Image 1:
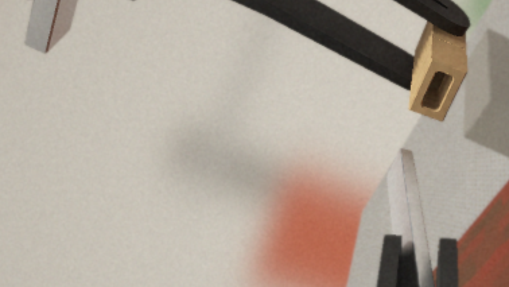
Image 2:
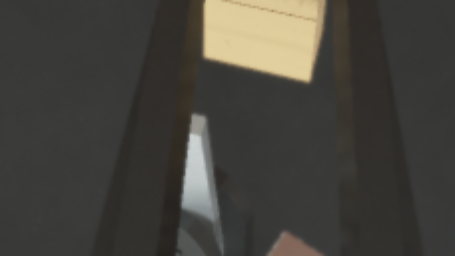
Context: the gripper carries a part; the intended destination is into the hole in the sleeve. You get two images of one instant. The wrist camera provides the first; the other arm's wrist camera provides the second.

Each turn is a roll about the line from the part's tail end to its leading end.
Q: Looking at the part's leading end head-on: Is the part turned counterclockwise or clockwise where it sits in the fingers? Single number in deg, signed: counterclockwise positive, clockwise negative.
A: +20
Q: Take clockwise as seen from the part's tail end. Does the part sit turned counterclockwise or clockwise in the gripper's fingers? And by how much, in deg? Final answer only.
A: 20° clockwise
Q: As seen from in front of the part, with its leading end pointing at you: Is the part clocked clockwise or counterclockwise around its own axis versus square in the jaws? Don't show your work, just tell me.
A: counterclockwise
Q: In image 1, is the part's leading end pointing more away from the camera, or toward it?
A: away
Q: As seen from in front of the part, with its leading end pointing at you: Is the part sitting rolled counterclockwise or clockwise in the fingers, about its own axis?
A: counterclockwise
